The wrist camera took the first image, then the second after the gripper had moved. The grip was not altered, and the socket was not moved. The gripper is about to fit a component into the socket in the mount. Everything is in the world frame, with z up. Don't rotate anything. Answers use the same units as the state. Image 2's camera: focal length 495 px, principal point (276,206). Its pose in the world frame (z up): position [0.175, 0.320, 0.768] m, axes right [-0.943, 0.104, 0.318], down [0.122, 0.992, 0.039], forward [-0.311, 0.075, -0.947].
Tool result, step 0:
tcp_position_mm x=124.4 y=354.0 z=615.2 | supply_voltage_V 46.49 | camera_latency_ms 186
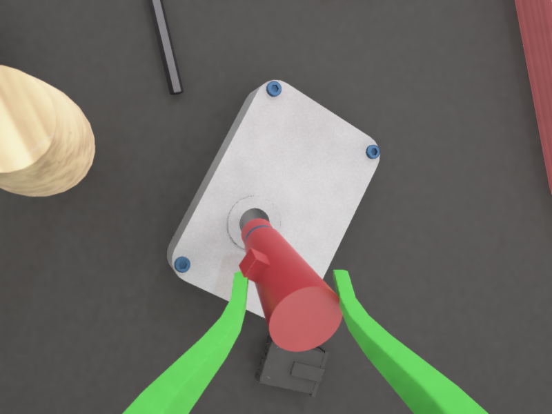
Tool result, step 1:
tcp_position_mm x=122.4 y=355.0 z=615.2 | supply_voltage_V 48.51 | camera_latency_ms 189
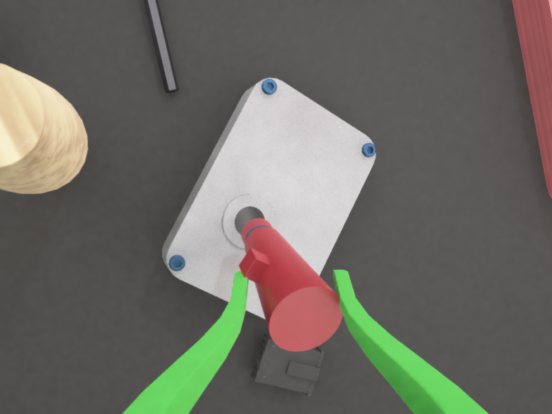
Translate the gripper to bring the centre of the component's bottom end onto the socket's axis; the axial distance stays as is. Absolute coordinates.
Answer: x=121.9 y=351.6 z=615.2
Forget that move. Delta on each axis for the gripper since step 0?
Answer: x=-2.0 y=1.0 z=0.0
